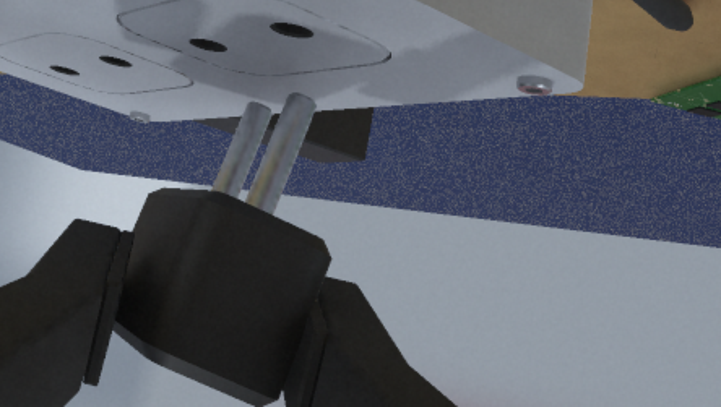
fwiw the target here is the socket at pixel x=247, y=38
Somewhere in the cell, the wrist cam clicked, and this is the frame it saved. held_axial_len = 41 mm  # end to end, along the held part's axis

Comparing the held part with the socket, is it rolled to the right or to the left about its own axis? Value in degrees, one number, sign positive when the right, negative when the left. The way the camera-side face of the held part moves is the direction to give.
-18
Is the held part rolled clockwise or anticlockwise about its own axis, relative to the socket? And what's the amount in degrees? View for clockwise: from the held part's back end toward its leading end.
anticlockwise, 18°
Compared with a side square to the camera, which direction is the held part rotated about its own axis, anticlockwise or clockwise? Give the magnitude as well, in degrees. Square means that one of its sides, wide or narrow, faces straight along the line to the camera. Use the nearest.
clockwise, 17°
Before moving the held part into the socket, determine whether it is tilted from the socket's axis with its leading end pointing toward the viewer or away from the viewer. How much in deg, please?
toward, 1°
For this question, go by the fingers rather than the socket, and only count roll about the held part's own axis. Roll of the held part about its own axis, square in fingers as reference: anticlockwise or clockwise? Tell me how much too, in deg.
clockwise, 13°
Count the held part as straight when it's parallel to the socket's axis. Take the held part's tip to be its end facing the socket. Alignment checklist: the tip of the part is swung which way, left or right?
right
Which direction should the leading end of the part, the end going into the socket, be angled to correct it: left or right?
left
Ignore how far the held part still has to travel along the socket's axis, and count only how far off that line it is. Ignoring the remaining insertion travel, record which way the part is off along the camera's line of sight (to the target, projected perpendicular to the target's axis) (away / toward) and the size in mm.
Away, 19.5 mm
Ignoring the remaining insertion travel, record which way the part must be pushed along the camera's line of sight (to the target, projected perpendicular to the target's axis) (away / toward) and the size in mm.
Toward, 19.5 mm
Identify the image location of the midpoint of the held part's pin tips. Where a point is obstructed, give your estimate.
(281, 101)
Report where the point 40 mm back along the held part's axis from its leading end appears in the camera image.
(177, 354)
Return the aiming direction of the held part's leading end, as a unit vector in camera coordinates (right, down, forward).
[0.40, -0.88, 0.25]
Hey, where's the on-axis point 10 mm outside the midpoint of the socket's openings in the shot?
(232, 108)
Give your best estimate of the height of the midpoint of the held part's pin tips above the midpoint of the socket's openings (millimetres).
3.2 mm
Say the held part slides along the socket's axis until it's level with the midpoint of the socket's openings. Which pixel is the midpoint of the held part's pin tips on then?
(285, 81)
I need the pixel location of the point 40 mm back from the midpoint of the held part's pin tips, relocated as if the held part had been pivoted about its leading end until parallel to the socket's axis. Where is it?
(227, 371)
